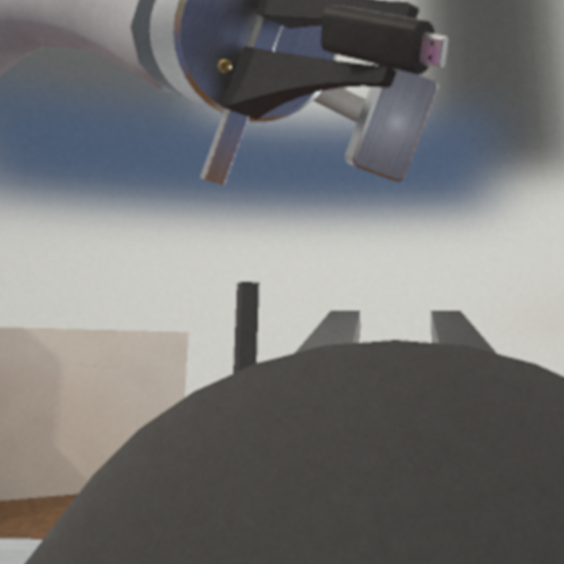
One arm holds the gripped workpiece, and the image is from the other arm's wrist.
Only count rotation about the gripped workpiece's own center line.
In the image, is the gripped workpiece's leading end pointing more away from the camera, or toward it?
toward
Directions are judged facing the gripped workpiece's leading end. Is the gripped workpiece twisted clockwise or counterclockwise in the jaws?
counterclockwise
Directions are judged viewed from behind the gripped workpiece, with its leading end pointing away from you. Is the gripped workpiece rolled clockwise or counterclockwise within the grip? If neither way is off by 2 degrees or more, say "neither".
clockwise
